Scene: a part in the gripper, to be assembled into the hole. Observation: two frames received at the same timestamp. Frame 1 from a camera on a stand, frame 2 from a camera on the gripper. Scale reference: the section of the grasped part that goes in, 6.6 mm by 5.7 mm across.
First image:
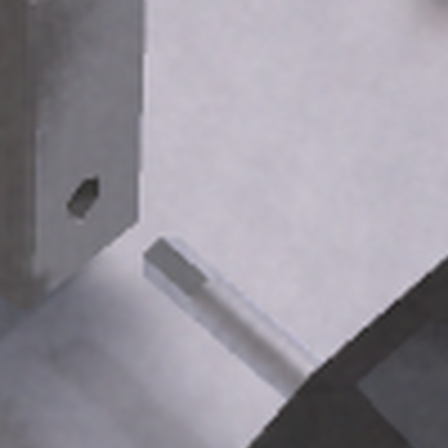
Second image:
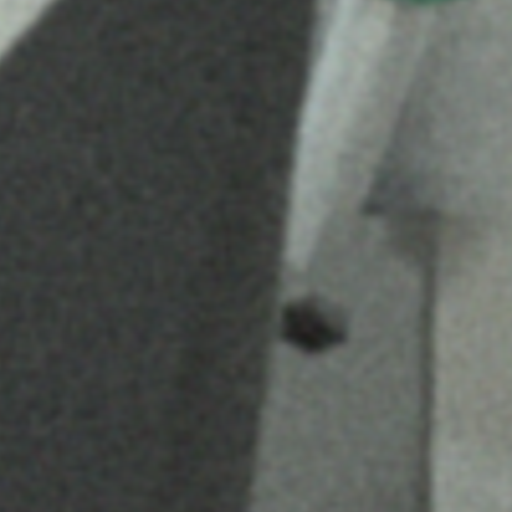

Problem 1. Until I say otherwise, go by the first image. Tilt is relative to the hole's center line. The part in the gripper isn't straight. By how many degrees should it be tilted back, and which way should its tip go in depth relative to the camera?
8°, tip toward the camera
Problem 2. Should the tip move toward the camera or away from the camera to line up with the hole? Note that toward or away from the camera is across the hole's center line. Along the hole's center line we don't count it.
Toward
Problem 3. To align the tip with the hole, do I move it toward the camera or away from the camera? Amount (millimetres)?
Toward, 1.6 mm
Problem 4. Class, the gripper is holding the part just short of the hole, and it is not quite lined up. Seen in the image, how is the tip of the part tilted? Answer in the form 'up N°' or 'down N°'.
up 7°
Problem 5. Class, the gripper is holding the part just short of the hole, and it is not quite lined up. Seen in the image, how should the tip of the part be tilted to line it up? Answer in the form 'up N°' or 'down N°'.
down 7°
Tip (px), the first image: (159, 254)
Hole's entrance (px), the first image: (83, 200)
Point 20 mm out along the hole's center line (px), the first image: (205, 276)
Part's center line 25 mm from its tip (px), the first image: (286, 364)
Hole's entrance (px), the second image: (315, 322)
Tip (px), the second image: (306, 242)
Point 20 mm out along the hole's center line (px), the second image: (305, 213)
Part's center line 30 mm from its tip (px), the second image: (367, 62)
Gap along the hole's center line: 12.1 mm
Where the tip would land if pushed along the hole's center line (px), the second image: (311, 306)
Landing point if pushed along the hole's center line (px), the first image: (85, 208)
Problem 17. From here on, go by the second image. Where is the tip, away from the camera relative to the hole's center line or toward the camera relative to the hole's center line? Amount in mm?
Away, 1.7 mm
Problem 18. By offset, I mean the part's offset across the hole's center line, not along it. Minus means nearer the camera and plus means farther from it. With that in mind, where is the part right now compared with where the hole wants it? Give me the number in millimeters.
+1.7 mm
